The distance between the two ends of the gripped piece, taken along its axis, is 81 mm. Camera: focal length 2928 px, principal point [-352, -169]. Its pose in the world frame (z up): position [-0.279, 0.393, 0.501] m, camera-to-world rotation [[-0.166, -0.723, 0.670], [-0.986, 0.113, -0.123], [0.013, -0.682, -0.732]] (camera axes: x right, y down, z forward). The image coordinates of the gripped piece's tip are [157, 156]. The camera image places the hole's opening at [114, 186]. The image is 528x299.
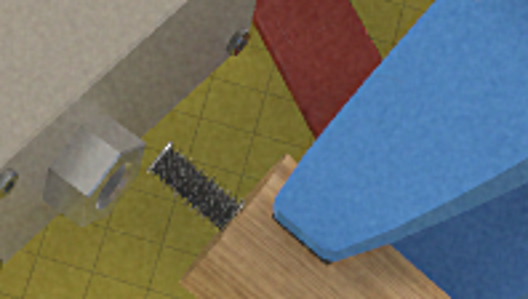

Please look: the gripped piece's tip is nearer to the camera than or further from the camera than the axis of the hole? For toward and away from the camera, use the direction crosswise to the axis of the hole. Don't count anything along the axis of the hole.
further
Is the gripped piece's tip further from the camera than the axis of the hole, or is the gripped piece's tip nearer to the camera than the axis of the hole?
further
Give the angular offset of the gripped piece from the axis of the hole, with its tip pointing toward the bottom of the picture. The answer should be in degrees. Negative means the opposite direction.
-4
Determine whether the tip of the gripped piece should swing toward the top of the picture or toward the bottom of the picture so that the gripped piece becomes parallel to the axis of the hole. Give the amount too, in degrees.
down, 4 degrees
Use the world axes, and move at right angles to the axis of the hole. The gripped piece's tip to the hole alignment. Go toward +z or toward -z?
-z
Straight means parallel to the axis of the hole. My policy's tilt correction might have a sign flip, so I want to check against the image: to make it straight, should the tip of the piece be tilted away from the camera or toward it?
The tip should be tilted away from the camera.
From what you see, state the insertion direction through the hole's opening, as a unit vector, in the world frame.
[0.81, 0.59, 0.00]
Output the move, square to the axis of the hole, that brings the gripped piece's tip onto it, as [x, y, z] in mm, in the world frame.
[-5.4, 7.4, -2.5]
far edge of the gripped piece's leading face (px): [157, 155]
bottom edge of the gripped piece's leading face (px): [143, 172]
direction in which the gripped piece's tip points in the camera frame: [-0.75, -0.63, 0.19]
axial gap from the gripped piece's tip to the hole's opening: 2.3 mm
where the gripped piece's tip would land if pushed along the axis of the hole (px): [147, 149]
